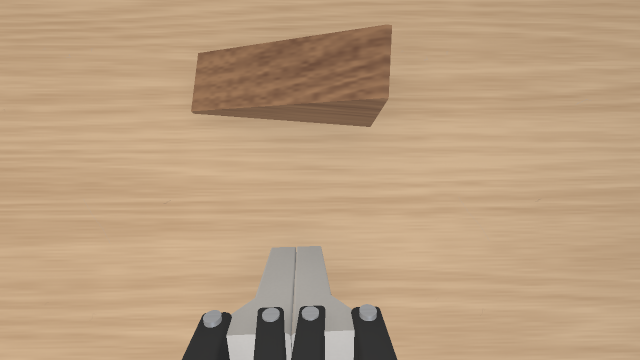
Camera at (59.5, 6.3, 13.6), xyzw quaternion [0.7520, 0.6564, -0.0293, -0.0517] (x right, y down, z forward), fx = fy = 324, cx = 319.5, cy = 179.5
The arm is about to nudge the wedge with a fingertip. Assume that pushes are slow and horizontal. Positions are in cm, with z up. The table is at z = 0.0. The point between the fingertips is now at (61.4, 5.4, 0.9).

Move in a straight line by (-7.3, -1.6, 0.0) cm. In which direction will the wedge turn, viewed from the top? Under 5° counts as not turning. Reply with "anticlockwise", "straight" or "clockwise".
clockwise

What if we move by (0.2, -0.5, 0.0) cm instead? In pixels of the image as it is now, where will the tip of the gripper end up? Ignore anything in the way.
(284, 274)

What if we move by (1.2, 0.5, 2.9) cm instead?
(316, 322)
